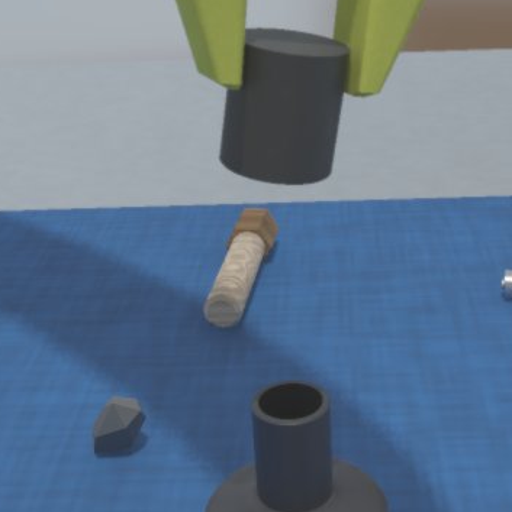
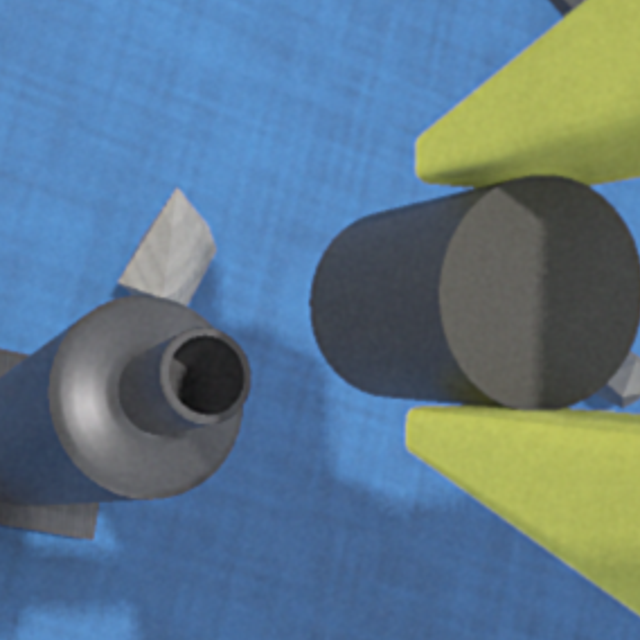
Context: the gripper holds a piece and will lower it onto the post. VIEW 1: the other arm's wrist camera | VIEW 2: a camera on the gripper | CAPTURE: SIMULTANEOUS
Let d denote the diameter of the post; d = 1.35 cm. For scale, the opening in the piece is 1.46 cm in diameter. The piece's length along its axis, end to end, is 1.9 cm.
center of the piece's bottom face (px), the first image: (275, 165)
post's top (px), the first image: (290, 400)
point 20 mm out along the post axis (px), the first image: (285, 296)
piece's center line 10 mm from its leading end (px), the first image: (283, 103)
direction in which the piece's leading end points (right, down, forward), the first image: [-0.14, 0.93, 0.35]
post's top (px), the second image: (207, 375)
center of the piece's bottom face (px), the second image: (393, 304)
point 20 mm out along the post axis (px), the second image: (276, 350)
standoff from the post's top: 43 mm
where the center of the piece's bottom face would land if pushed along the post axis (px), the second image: (208, 372)
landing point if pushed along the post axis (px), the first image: (288, 400)
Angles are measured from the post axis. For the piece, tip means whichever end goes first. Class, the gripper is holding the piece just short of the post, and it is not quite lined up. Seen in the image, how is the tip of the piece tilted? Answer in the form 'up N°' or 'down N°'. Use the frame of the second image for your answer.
up 9°
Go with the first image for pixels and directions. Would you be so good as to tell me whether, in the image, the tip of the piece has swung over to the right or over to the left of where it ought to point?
It has swung 10° over to the left.
